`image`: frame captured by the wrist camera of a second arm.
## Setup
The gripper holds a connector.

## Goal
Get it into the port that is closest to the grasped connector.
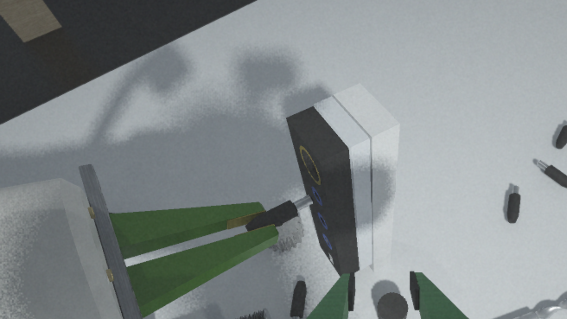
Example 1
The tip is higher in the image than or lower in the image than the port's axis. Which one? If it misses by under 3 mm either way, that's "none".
none

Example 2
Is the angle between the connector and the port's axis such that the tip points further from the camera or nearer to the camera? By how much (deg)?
0°

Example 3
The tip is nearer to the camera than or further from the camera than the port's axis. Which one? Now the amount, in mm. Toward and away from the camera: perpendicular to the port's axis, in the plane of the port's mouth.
Can't tell exactly from this view: probably between 6.0 mm nearer and 6.0 mm further. A closer look or another angle would help.

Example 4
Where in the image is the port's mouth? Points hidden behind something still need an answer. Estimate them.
(317, 196)

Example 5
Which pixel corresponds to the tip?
(311, 198)

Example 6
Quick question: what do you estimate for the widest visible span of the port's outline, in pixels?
11

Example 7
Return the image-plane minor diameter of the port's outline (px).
2

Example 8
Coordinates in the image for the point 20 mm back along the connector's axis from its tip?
(279, 215)

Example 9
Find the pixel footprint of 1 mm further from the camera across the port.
0.3

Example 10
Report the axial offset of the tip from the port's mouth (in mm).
3.3

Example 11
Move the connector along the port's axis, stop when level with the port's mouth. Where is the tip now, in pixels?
(317, 195)

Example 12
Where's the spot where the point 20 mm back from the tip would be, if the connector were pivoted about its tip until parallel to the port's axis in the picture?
(279, 215)

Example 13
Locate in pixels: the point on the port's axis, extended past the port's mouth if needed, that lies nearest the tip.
(311, 198)
